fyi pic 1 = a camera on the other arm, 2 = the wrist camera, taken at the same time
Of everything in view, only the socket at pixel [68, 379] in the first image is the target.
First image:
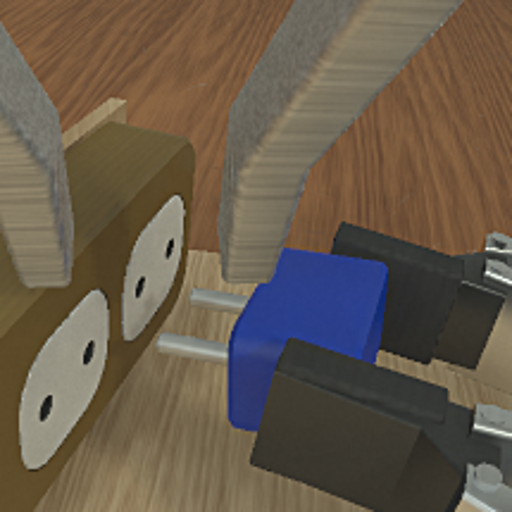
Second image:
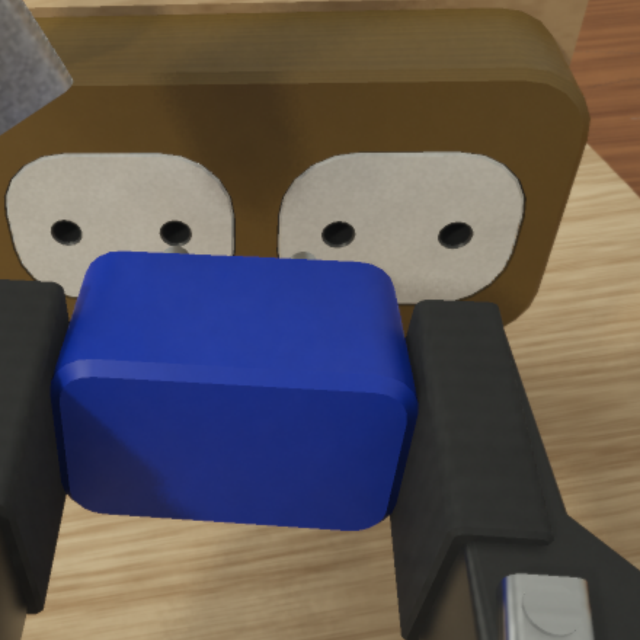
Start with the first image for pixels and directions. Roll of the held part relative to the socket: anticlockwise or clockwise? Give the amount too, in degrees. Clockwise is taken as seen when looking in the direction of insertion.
Clockwise, 3 degrees

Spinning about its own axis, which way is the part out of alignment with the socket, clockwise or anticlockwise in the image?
It's out clockwise.

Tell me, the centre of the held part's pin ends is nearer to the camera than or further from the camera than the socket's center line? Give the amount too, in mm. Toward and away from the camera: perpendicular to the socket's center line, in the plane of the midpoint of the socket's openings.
Further, 11.1 mm

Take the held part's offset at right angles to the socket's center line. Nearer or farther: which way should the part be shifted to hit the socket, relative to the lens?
Nearer

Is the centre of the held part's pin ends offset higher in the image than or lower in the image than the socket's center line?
Higher

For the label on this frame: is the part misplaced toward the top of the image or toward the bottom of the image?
Top

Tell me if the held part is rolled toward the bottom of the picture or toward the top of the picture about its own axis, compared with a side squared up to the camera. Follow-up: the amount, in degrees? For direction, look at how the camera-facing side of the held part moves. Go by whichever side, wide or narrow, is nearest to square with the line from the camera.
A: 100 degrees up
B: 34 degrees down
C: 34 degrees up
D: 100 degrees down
B

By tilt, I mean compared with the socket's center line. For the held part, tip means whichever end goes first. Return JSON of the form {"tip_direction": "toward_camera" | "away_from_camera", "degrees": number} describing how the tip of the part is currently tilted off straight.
{"tip_direction": "away_from_camera", "degrees": 4}

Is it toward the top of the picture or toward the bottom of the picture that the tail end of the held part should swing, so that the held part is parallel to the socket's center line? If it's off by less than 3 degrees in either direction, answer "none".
Down

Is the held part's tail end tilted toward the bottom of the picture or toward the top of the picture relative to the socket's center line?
Up
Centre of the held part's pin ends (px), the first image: (176, 318)
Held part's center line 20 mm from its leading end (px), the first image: (267, 334)
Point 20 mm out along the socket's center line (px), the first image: (158, 409)
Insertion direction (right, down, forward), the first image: [-0.93, -0.26, 0.28]
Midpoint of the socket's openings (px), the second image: (120, 233)
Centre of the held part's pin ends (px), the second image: (239, 259)
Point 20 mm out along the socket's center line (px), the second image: (103, 312)
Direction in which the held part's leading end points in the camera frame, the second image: [0.09, -0.62, 0.78]
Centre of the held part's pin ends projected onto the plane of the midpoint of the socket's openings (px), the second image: (242, 201)
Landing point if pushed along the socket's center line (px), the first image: (112, 299)
